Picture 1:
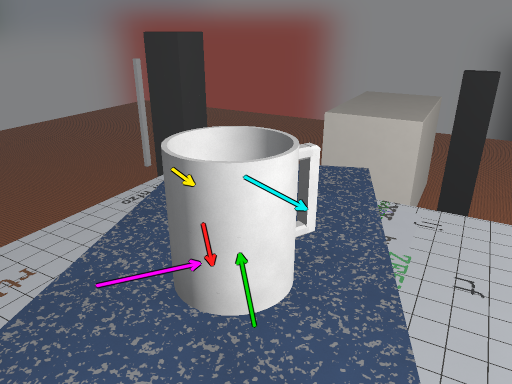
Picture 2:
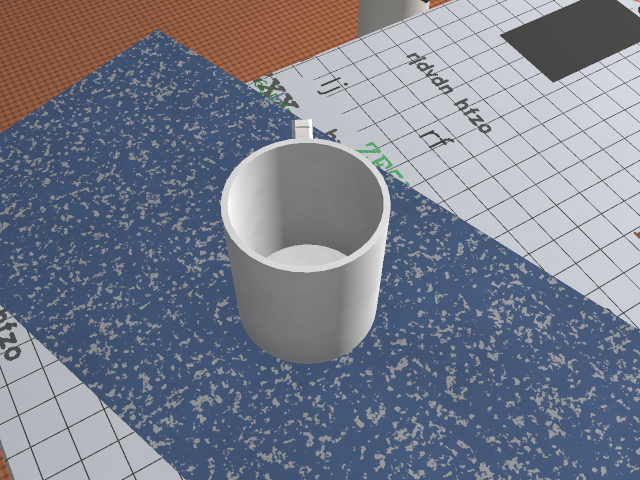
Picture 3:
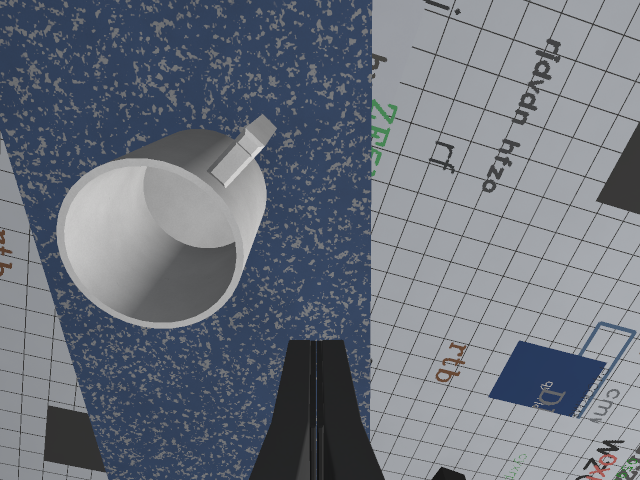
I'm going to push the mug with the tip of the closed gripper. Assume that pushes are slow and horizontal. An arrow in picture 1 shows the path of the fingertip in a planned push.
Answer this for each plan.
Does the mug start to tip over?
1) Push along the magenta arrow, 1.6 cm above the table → No.
